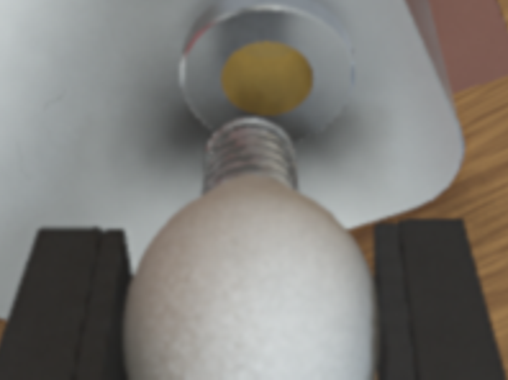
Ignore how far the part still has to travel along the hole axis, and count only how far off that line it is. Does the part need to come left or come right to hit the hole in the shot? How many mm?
Right, 2.2 mm
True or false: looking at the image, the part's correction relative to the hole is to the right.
True
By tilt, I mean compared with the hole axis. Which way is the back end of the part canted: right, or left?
It's canted right.
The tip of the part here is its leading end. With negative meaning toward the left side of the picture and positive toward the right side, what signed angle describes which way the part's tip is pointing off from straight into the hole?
-2°
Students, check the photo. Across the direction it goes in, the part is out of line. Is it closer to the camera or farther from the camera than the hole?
Farther
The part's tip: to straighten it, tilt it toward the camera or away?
Toward, by 9°.
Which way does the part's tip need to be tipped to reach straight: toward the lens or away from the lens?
Toward the lens, by 9°.
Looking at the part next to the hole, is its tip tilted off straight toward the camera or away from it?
Its tip is tilted off away from the camera.
